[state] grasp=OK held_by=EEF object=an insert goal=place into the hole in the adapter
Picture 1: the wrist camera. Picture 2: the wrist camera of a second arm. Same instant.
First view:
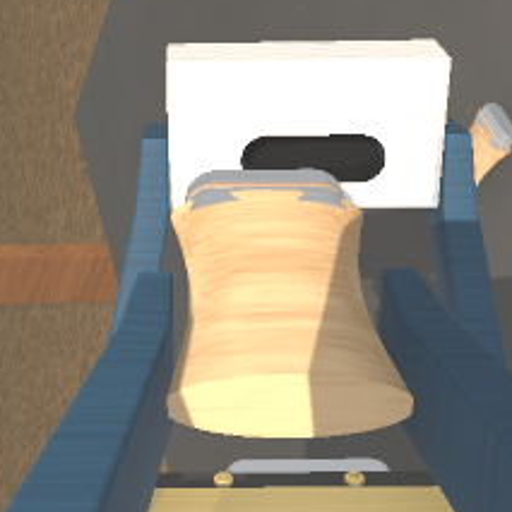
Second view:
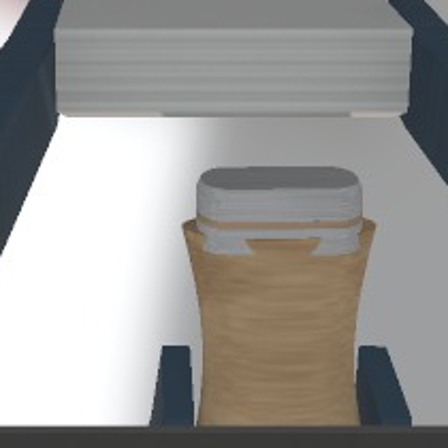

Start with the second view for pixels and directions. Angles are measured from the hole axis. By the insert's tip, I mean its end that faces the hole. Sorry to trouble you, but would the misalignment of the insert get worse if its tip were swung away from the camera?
Yes

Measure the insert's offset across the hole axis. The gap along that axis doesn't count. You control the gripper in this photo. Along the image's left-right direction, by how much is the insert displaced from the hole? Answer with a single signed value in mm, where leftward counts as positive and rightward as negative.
-11.4 mm

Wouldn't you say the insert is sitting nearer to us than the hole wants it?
No

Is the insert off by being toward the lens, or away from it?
Away from the lens, 1.4 mm.

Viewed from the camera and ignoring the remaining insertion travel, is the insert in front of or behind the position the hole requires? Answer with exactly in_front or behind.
behind
